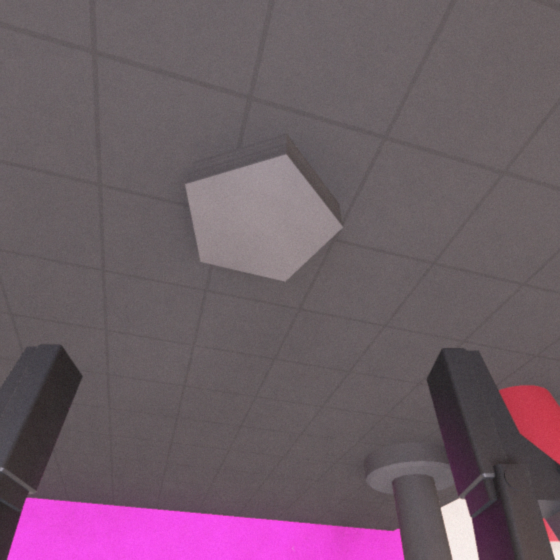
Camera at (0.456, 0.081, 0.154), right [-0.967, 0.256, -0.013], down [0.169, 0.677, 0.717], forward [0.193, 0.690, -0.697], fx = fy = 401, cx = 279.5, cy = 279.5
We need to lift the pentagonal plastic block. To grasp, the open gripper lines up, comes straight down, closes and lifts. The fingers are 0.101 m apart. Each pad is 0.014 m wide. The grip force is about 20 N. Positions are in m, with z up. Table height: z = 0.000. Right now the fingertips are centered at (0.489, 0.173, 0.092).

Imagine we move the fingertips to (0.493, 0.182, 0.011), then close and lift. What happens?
It's held firmly, and lifts cleanly.

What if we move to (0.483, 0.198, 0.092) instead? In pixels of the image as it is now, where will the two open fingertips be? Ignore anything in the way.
(139, 399) and (452, 402)

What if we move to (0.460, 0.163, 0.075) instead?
(166, 275) and (527, 277)
